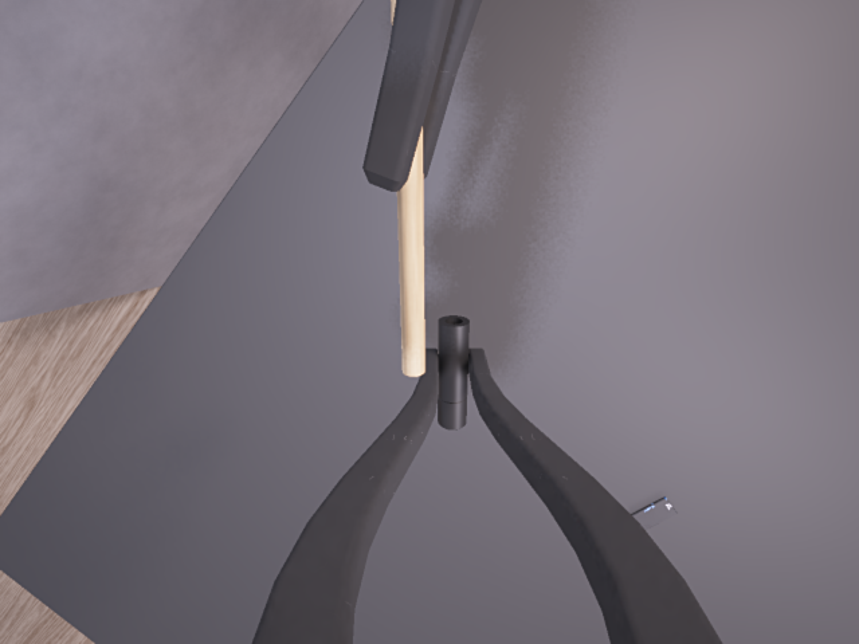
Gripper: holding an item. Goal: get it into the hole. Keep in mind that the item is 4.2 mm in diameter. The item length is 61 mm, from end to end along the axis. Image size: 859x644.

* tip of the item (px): (413, 370)
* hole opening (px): (453, 321)
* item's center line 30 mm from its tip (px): (410, 207)
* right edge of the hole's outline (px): (462, 321)
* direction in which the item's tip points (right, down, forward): [0.01, 0.93, 0.37]
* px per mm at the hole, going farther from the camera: 1.4
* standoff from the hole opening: 3 mm
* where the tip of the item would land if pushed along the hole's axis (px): (413, 387)

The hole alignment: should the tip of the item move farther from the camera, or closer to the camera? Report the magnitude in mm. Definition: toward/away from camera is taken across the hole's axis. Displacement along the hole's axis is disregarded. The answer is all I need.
farther, 34 mm

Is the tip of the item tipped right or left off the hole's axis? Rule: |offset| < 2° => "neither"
neither
